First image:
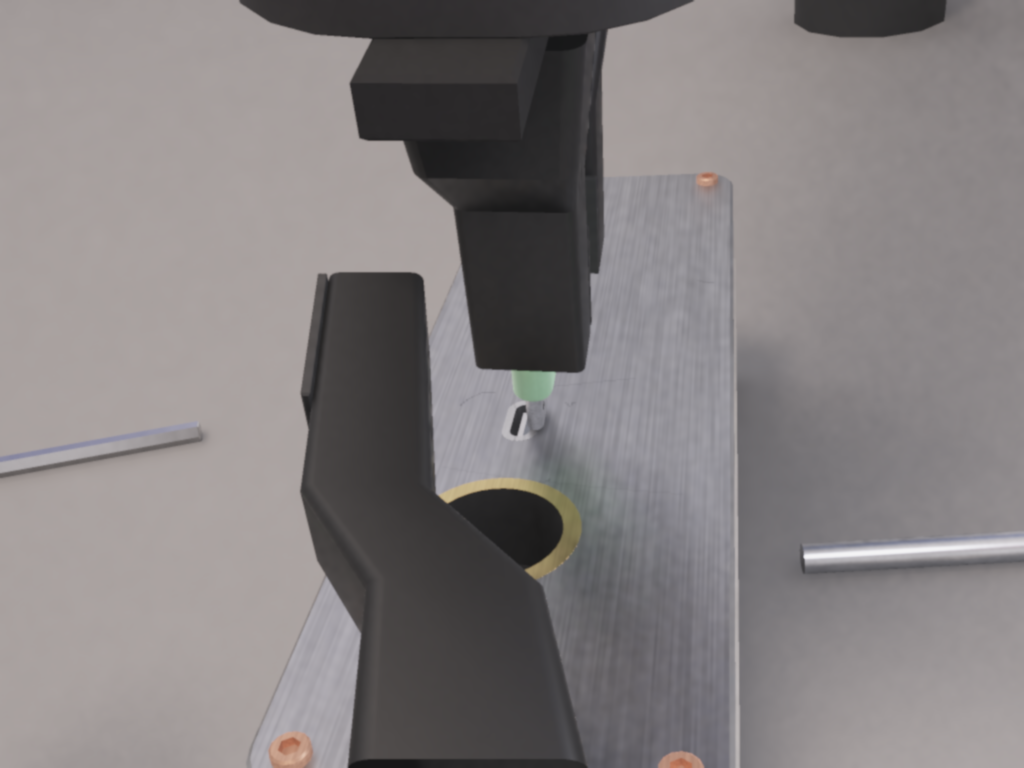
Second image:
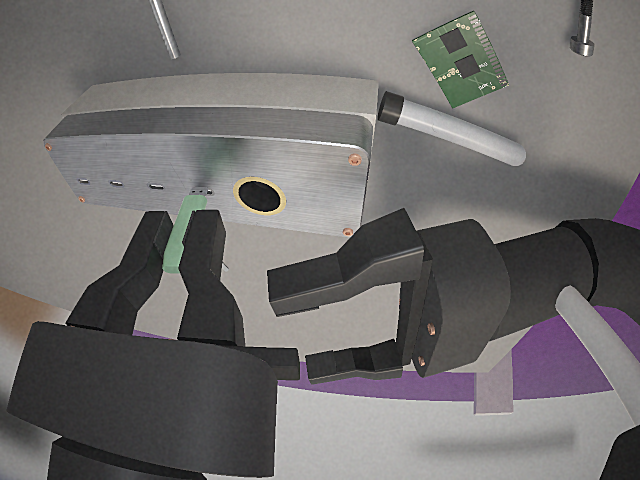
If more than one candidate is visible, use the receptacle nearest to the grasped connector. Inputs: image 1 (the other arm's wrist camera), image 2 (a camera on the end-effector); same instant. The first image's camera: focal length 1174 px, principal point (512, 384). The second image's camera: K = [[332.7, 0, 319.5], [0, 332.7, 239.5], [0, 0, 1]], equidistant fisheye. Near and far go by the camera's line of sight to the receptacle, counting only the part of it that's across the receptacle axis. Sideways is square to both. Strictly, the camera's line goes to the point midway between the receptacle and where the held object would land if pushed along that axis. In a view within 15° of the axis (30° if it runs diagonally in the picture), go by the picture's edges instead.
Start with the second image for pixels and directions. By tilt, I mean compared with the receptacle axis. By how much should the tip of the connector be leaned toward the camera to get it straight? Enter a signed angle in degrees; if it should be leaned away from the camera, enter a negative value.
8°

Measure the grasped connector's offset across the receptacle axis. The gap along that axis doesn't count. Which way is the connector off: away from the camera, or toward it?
toward

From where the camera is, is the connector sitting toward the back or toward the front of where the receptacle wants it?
front

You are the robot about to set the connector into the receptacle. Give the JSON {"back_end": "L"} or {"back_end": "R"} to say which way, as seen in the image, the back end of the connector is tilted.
{"back_end": "R"}

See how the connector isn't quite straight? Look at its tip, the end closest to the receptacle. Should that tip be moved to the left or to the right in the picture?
Right

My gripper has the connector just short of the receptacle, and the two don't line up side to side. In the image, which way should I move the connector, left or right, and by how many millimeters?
Right, 2.2 mm
